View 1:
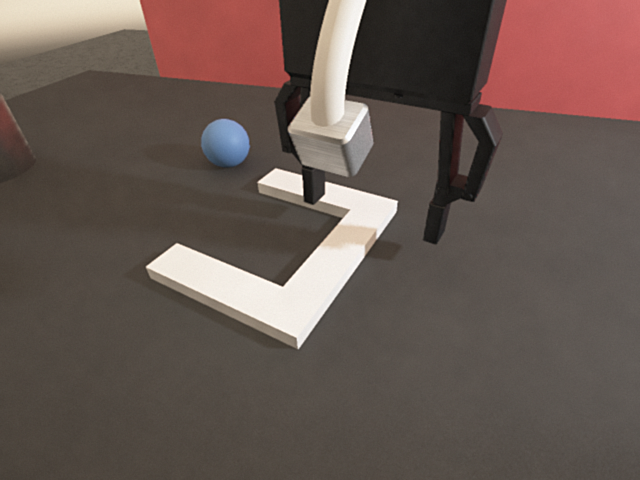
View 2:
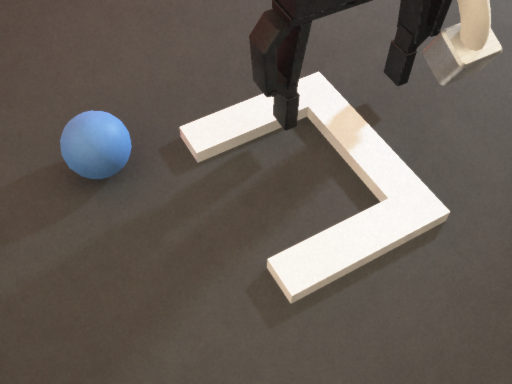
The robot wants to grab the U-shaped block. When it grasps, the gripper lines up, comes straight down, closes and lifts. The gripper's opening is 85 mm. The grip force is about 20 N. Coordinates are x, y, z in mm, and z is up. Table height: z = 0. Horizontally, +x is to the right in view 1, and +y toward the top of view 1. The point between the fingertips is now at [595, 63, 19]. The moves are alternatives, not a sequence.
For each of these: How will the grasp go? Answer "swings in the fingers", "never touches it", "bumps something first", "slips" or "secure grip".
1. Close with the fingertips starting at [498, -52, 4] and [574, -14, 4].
slips
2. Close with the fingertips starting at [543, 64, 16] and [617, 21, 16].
never touches it
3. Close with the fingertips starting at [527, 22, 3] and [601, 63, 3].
bumps something first
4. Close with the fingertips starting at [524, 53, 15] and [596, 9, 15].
never touches it
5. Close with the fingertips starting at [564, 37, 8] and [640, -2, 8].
bumps something first
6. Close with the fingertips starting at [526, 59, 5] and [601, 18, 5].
secure grip
